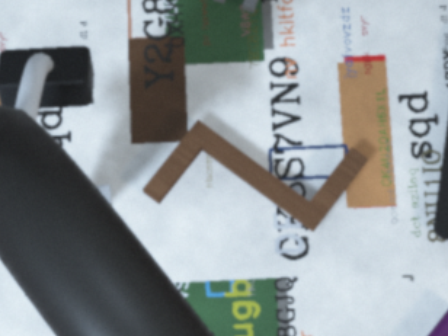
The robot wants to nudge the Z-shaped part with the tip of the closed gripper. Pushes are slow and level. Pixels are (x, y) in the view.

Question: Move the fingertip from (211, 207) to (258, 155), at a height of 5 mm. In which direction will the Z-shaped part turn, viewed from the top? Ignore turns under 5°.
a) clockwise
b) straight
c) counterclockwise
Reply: a
